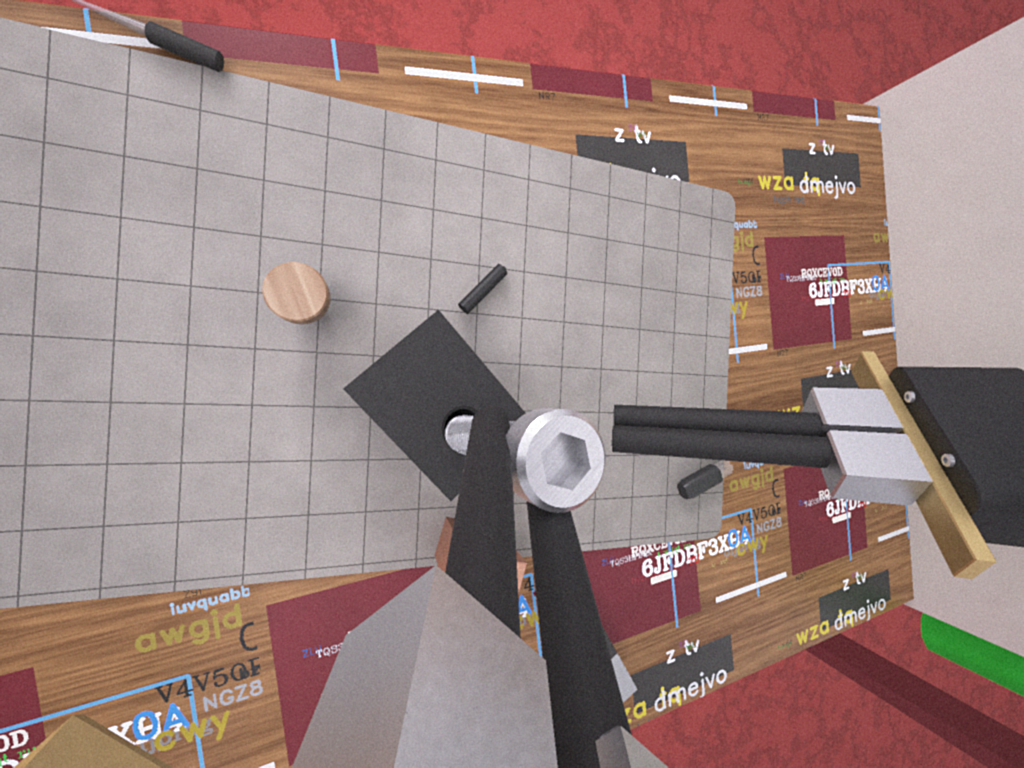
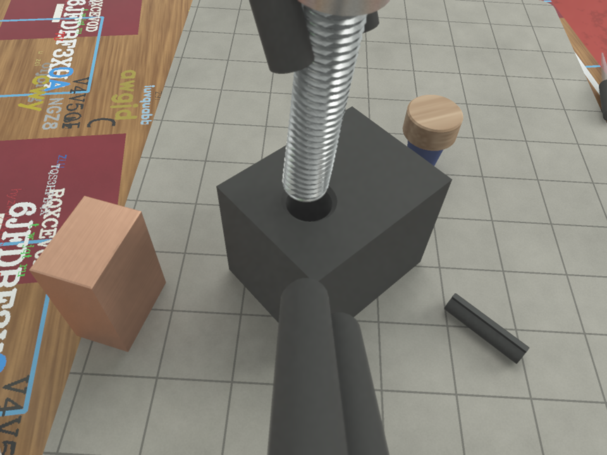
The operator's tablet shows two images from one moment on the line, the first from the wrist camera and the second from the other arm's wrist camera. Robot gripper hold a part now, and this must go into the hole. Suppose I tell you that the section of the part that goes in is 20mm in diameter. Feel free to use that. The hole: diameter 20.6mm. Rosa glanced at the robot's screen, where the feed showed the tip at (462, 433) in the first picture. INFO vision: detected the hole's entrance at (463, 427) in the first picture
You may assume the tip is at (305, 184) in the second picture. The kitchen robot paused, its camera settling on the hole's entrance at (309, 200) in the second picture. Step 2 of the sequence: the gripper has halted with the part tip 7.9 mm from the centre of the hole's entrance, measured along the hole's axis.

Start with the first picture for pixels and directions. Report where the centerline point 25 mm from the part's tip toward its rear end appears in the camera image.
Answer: (477, 437)
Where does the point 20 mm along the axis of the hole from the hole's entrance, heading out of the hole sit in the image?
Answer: (471, 432)
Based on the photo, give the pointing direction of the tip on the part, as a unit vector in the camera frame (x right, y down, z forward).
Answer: [-0.38, 0.06, 0.92]
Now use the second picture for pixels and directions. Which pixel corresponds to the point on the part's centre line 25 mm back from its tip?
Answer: (311, 145)
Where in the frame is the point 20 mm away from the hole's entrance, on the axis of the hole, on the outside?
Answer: (311, 168)
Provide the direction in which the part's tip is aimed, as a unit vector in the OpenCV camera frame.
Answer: [-0.10, 0.54, 0.83]
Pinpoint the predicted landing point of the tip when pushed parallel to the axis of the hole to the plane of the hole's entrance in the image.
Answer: (304, 196)
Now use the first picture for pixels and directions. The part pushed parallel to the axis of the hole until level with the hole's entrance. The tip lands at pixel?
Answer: (459, 431)
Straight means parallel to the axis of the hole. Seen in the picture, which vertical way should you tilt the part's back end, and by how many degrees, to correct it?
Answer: Down, 4°
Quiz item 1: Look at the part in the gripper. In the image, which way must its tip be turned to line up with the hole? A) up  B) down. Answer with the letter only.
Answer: A
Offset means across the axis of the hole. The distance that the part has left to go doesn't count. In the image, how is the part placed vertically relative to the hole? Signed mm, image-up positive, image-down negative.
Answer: -2 mm
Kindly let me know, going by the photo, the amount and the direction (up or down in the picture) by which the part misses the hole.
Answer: Down, 2 mm
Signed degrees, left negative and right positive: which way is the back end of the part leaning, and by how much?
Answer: +4°
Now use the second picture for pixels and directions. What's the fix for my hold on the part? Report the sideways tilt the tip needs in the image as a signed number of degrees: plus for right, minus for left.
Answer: 4°
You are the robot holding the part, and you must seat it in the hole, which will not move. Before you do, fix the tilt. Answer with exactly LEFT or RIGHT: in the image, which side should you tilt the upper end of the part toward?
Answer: LEFT
